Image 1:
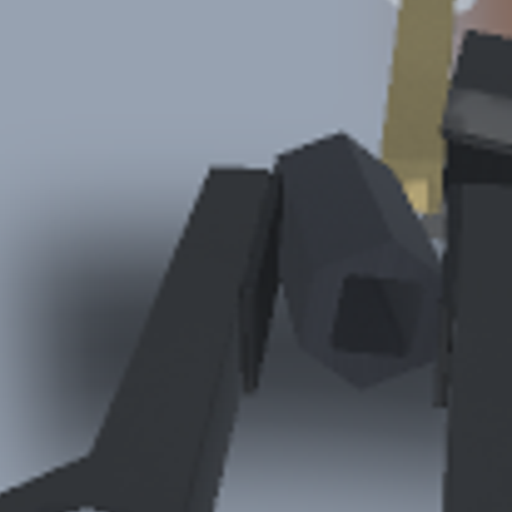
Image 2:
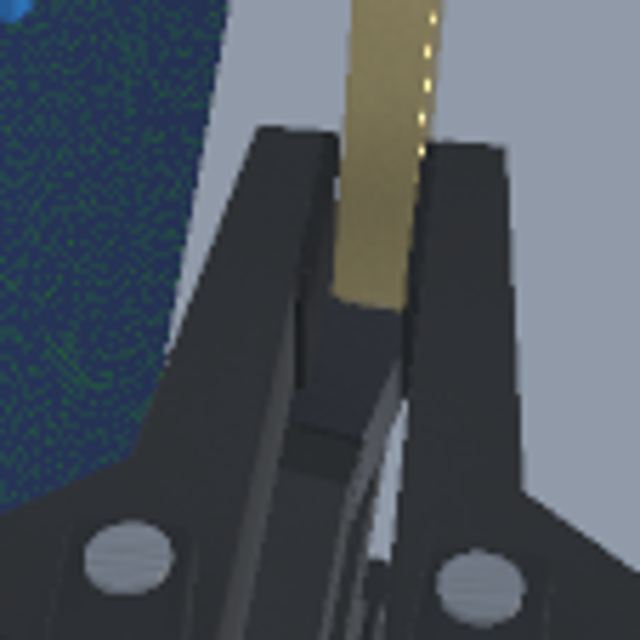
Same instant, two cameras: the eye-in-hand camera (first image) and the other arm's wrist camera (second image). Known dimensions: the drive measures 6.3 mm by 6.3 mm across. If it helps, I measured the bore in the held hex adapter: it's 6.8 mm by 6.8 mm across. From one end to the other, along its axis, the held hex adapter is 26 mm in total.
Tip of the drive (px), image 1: (408, 194)
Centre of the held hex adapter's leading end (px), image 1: (328, 194)
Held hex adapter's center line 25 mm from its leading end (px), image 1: (373, 308)
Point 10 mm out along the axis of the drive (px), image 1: (402, 261)
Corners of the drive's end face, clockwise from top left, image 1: (383, 171), (436, 175), (433, 217), (381, 213)
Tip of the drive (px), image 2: (376, 294)
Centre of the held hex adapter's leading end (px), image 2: (380, 269)
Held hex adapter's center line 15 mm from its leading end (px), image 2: (315, 420)
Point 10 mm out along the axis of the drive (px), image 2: (368, 397)
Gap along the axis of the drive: 2 mm
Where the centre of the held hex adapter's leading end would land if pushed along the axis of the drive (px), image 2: (382, 248)
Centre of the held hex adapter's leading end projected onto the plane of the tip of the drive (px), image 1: (330, 181)
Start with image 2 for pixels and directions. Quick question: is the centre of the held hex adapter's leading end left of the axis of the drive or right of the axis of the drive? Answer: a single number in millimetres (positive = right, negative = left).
0
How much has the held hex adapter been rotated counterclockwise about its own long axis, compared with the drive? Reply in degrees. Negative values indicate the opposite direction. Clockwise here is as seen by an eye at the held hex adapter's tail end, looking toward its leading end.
-11.1
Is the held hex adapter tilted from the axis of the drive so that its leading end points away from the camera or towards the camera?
Away
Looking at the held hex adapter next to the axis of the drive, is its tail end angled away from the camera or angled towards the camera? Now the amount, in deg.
Towards, 11.9 degrees
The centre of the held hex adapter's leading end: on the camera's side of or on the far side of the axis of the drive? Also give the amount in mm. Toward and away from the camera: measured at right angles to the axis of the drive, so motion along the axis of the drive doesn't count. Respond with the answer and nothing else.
Far side, 8 mm
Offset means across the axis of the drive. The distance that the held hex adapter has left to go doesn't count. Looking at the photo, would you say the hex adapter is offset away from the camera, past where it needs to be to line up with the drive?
Yes
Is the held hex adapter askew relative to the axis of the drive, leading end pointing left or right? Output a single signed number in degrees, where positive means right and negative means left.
18.3
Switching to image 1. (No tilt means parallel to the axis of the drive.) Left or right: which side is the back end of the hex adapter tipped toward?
Right
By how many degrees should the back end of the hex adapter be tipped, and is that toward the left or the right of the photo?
12.7°, toward the left.
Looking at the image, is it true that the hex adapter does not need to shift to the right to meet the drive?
No
